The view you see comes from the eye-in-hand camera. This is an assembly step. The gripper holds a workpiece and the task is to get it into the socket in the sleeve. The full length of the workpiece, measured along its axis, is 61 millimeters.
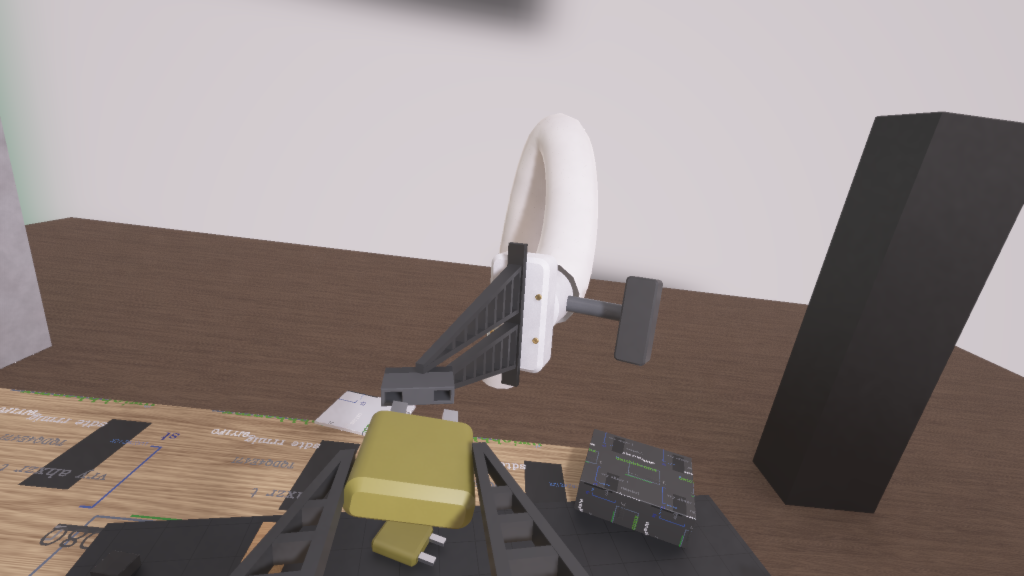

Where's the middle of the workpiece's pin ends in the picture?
(425, 409)
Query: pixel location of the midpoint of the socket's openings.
(418, 396)
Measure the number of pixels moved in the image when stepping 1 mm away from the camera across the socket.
2.0
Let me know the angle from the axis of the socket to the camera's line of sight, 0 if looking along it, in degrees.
27
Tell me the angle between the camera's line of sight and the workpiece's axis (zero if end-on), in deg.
29
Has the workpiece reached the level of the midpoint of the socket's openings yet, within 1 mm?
No
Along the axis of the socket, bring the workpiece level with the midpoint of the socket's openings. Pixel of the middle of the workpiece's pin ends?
(425, 397)
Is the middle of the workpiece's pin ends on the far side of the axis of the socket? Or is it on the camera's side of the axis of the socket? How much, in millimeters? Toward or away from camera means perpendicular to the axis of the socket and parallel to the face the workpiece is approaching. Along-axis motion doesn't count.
0.3 mm to the far side
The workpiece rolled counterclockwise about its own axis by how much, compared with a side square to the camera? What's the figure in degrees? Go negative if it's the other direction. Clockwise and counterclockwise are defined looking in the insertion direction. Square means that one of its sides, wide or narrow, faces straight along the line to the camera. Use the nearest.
-3
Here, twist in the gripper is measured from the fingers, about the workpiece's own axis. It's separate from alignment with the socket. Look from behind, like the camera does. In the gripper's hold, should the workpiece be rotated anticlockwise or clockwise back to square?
It should be rotated anticlockwise by 11 degrees.
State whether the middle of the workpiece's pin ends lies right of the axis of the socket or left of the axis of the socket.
Right
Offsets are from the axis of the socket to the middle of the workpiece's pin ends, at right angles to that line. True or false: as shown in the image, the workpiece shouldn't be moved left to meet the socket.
False
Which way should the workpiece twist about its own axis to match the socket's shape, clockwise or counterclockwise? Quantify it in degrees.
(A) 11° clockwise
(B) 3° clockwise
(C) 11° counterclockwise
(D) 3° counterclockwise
C
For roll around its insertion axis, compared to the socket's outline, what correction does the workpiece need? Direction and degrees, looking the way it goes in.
Counterclockwise 11°
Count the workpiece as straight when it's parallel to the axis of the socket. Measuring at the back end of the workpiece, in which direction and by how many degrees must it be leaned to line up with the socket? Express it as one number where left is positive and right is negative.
-4°
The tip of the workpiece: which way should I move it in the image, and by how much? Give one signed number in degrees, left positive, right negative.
4°
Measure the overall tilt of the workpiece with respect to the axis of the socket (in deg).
4
